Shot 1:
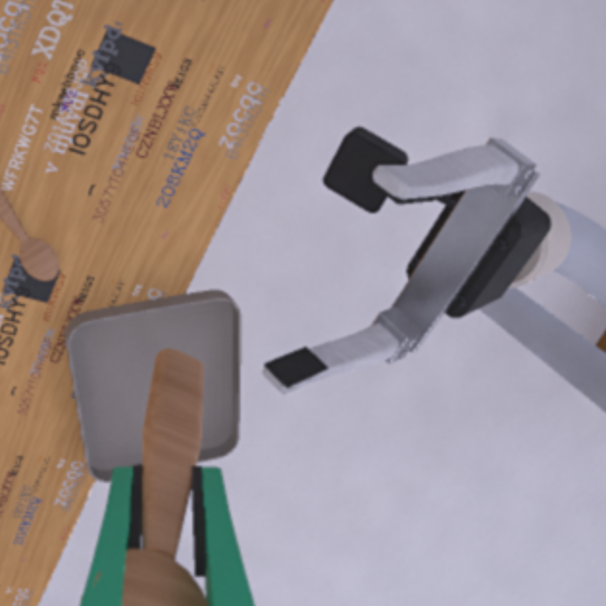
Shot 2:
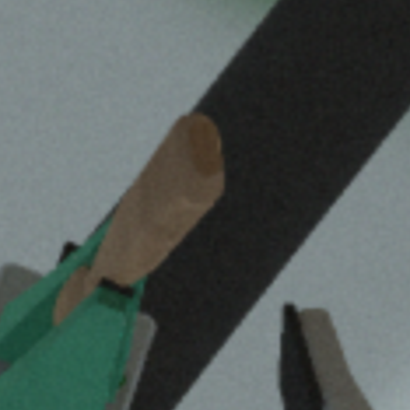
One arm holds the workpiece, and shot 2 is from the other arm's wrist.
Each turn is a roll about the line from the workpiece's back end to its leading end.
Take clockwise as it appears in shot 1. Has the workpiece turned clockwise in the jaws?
Yes

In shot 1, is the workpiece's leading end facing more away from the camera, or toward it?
Away
